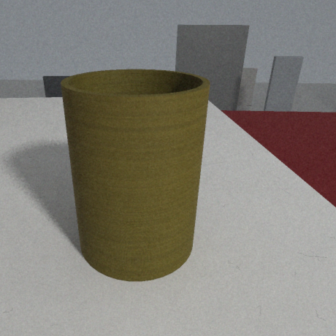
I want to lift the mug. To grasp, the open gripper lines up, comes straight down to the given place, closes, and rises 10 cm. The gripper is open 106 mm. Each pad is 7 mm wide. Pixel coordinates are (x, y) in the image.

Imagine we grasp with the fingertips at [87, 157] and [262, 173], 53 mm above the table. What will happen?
A finger hits the mug on the way in.
